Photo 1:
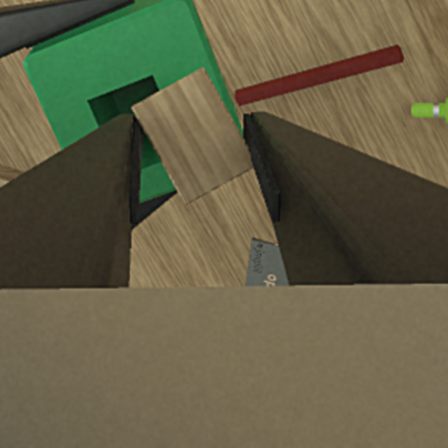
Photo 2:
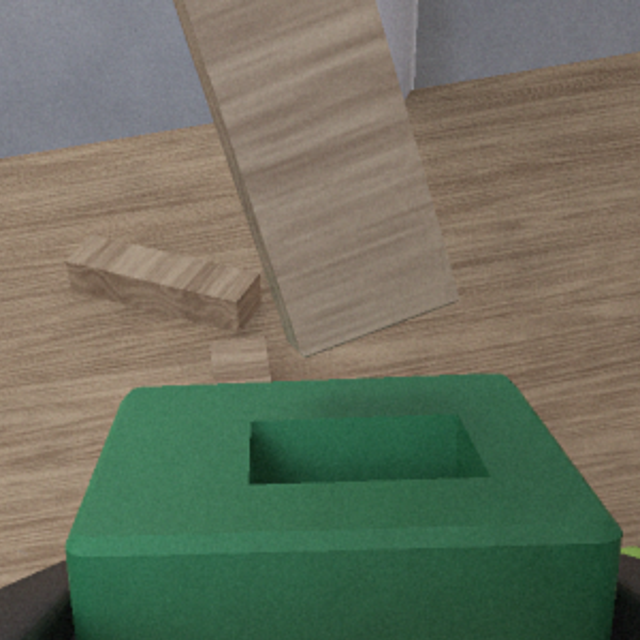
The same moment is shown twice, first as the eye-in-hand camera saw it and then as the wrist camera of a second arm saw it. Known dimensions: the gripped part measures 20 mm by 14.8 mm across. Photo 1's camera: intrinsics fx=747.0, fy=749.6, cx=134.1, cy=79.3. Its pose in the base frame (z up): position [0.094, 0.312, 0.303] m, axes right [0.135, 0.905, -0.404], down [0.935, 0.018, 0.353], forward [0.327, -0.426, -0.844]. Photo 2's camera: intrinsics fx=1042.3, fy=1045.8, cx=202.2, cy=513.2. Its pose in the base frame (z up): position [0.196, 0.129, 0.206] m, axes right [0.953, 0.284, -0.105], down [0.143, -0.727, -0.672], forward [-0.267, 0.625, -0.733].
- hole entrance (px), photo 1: [136, 126]
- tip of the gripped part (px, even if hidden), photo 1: [186, 128]
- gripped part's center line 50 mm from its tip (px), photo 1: [190, 132]
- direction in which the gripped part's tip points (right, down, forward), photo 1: [0.05, 0.05, 1.00]
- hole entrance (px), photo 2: [360, 446]
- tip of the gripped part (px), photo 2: [369, 323]
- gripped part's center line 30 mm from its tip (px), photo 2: [294, 84]
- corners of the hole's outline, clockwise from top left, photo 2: [250, 421], [457, 413], [491, 477], [248, 484]
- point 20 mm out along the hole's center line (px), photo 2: [361, 277]
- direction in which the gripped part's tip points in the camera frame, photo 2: [0.34, 0.90, 0.29]
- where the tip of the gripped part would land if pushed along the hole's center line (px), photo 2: [368, 406]
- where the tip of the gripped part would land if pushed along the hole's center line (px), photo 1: [185, 116]
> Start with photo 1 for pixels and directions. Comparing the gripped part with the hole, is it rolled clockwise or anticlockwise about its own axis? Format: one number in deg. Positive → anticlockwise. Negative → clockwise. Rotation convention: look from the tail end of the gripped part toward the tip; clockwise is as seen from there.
7
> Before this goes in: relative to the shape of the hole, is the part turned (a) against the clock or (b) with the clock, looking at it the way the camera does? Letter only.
a
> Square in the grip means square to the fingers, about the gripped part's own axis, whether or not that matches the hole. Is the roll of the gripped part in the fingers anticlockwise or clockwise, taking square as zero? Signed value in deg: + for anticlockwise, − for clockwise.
28
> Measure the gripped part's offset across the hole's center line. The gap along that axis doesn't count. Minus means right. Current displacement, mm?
-14.7 mm
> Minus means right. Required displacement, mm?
14.7 mm
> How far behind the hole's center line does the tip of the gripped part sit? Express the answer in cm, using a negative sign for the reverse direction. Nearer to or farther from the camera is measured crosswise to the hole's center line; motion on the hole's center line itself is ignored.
-0.30
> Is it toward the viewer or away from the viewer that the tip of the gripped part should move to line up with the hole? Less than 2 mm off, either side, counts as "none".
away
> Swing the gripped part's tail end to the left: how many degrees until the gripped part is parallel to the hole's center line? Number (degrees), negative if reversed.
-1
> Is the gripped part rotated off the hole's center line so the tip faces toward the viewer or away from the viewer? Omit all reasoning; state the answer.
away
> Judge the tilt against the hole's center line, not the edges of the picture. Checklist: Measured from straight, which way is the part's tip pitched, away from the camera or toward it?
The tip is pitched 18° away from the camera.
